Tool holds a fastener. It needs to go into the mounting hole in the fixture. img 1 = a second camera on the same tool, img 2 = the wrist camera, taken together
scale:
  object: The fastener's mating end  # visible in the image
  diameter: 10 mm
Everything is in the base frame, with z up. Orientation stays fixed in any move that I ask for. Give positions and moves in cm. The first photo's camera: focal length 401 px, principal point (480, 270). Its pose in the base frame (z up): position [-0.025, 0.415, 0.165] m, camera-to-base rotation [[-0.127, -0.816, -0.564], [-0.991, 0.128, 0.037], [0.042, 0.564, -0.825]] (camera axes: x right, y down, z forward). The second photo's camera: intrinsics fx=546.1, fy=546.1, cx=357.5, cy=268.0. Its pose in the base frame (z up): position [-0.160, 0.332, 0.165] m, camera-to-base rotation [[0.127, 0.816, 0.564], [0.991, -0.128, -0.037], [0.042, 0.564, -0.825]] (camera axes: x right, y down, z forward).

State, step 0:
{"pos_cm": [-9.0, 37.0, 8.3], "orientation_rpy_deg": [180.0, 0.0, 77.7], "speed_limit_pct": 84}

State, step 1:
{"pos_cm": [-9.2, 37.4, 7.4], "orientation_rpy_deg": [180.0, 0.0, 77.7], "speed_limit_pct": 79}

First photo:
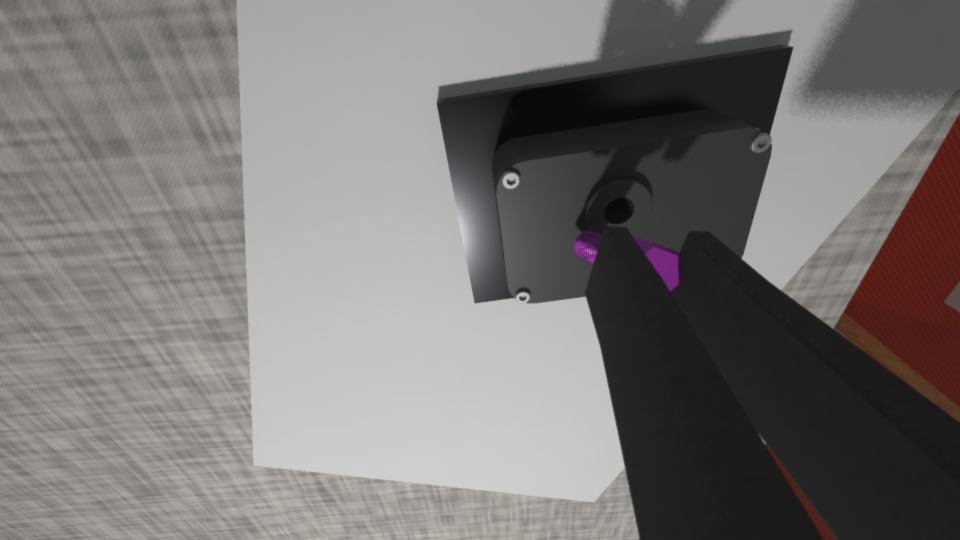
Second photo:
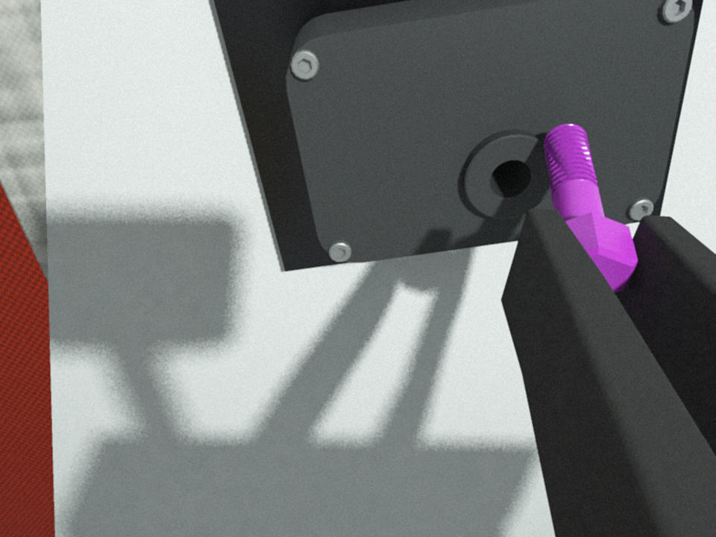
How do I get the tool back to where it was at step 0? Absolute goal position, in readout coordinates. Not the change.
[-9.0, 37.0, 8.3]
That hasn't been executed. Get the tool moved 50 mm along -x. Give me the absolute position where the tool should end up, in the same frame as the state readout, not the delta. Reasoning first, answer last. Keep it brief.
Now at [-9.2, 37.4, 7.4]
Move by [-5.0, 0.0, 0.0]
x: -9.2 - 5.0 = -14.2
y: 37.4 + 0.0 = 37.4
z: 7.4 + 0.0 = 7.4
Final answer: [-14.2, 37.4, 7.4]
